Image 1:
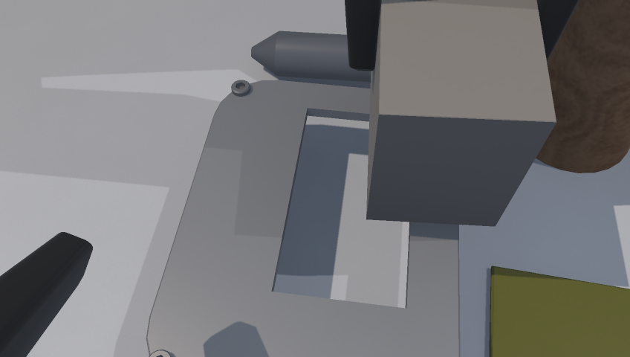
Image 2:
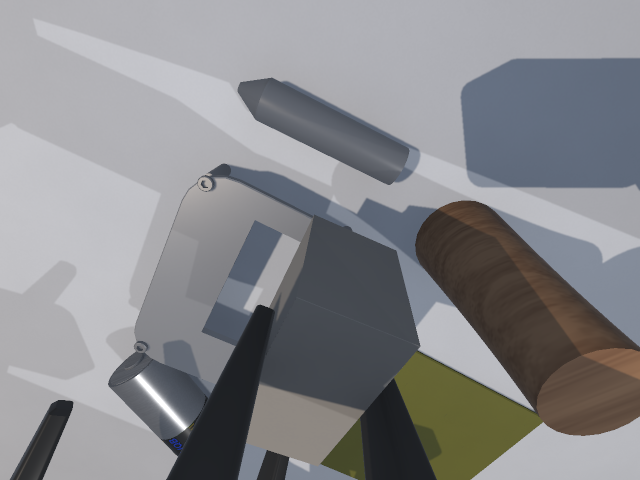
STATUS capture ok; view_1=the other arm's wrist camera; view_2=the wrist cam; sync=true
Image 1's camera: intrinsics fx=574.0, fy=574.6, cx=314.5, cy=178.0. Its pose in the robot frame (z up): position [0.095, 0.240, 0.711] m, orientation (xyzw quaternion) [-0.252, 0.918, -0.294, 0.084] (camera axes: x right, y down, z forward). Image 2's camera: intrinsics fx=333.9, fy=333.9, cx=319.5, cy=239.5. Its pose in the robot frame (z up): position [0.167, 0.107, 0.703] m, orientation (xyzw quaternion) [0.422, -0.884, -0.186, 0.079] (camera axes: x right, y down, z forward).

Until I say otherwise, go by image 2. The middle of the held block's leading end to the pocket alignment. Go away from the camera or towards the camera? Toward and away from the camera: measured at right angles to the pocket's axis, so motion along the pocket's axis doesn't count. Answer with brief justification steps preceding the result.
Image 2: leading end at (320, 294), pocket at (261, 296)
Image 1: leading end at (427, 124), pocket at (351, 196)
Let g be the gap along the axis, d the offset away from image 2's camera, and s the offset to the right in image 2
s ≈ 20.8 mm
In image 2 it looks -6.4 mm out along the axis: 0.56 g + 0.82 d - 0.12 s = -6.4
In image 1 it looks 18.9 mm out along the axis: 0.56 g - 0.8 d + 0.21 s = 18.9
Solving: g = 9.7 mm, d = -11.4 mm
So: away
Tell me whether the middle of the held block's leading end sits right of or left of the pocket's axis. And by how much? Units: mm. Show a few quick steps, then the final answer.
Leading end at (320, 294), pocket at (261, 296)
Gap along the axis ≈ 9.5 mm
Pushed straight in, it lands at (321, 280)
Its miss has a component of 55.5 px right
Scale that way ≈ 2.66 px/mm
Offset = 55.5 / 2.66 = 20.9 mm
So: right, 20.9 mm
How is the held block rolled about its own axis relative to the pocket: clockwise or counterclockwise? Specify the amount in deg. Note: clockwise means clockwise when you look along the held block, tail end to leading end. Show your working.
Across its leading end, its midline runs from (282, 278) to (357, 308)
Matched to the pocket, that would run from (283, 276) to (356, 310)
So it's rolled about 4° counterclockwise
So: counterclockwise, 4°
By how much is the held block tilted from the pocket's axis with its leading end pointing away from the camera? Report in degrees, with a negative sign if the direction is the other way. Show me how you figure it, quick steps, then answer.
If it were straight, the held block would be seen about 32° from end-on
It's seen about 38° from end-on
Its tail end leans 38 - 32 = 6° away from the camera, so its leading end points towards the camera
So: -6
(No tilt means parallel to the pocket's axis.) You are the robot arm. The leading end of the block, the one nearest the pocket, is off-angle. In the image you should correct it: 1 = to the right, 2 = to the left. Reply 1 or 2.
2
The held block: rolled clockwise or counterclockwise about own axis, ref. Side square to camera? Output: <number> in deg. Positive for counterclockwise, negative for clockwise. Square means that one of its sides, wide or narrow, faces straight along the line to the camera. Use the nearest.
-19
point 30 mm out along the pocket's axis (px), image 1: (357, 112)
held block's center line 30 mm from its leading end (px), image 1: (449, 37)
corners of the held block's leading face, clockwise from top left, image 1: (371, 39), (478, 43), (495, 226), (366, 219)
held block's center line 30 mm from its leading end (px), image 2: (312, 364)
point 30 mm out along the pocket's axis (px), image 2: (244, 351)
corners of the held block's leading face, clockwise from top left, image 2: (314, 214), (396, 250), (326, 356), (257, 330)
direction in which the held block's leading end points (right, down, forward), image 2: [0.07, -0.48, 0.88]
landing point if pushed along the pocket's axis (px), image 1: (421, 148)
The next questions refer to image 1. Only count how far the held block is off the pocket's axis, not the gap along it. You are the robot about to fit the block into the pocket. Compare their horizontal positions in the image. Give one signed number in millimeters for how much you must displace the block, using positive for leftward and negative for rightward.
+15.4 mm
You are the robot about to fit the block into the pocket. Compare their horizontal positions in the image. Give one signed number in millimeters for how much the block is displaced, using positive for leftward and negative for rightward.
-15.4 mm
